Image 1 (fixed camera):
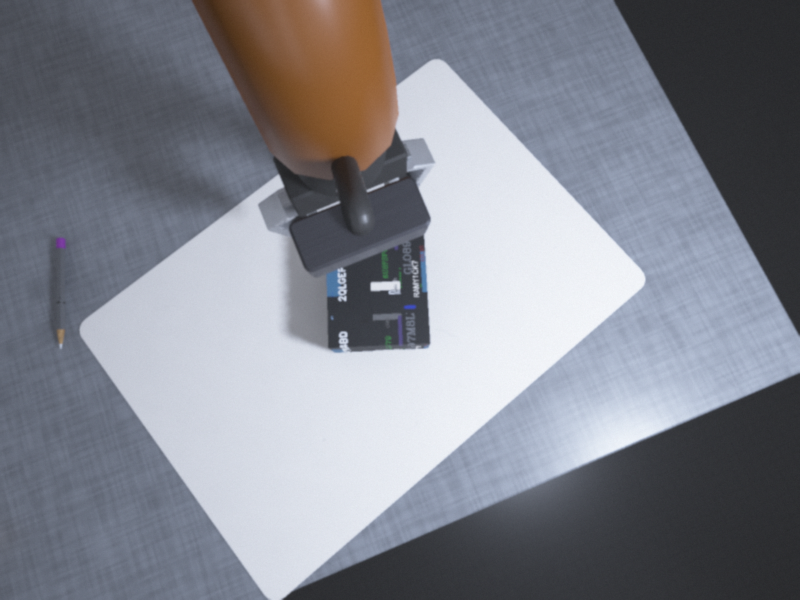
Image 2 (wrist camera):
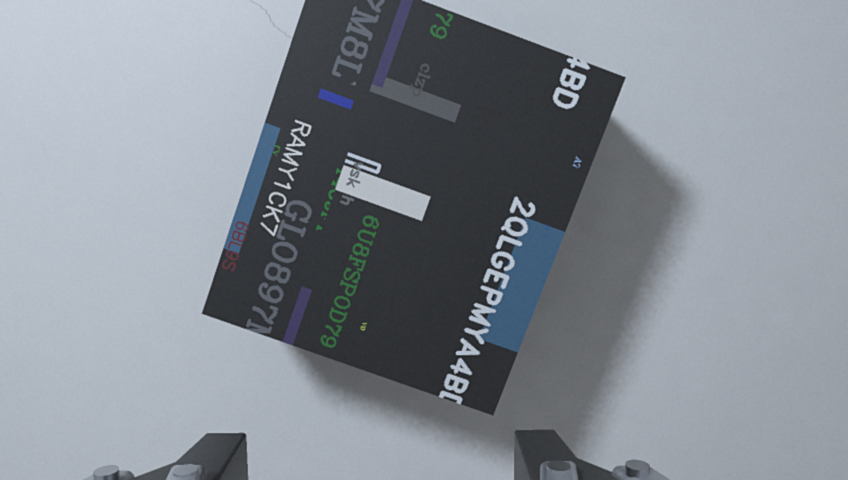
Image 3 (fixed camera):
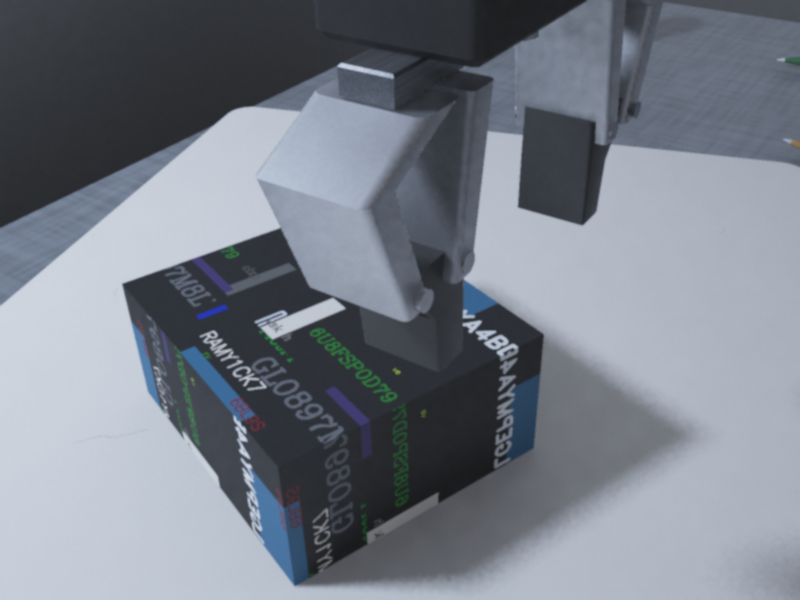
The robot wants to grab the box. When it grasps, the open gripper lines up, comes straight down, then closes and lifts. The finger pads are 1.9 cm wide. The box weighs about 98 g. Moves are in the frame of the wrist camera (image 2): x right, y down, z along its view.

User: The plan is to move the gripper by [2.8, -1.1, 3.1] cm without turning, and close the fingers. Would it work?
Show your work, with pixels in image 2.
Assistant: Open fingertips: [380, 394] and [602, 392]
Their height above the table: 5.0 cm
Way in: clear.
Between the pads: nothing. They close 0.6 cm short of it.
Answer: No.

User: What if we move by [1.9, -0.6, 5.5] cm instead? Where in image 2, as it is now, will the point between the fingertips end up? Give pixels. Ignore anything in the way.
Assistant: [454, 391]

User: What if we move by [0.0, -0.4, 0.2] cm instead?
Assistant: [381, 450]

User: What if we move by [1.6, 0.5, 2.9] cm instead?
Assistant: [446, 453]

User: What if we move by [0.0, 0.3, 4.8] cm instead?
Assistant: [391, 425]

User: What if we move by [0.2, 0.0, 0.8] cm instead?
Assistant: [391, 459]

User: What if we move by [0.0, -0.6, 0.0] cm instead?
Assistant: [381, 444]

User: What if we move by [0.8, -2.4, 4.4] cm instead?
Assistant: [417, 338]
